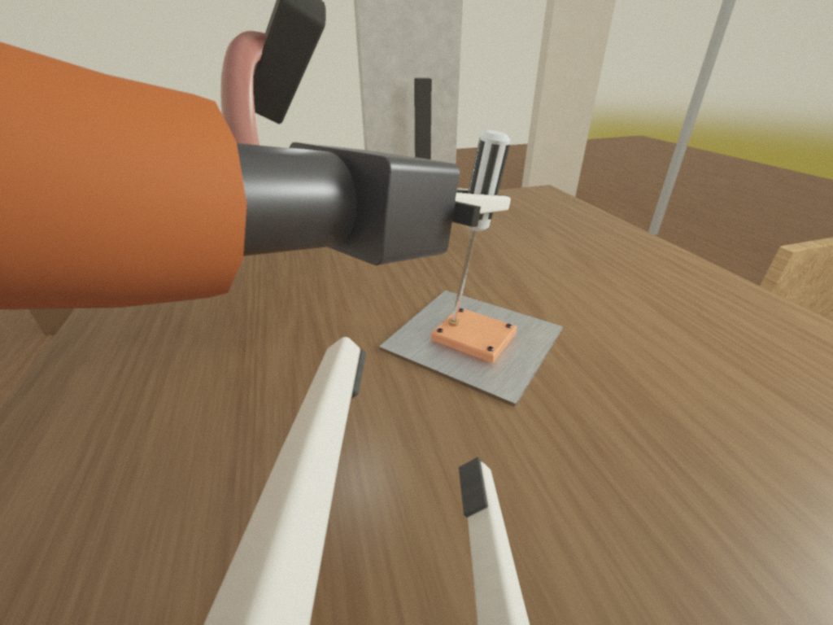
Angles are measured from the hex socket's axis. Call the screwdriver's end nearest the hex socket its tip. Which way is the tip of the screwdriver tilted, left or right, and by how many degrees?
Left, 8 degrees

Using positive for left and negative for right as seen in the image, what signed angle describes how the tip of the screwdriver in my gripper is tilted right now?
8°

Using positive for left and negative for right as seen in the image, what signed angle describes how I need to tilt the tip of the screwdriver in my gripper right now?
-8°
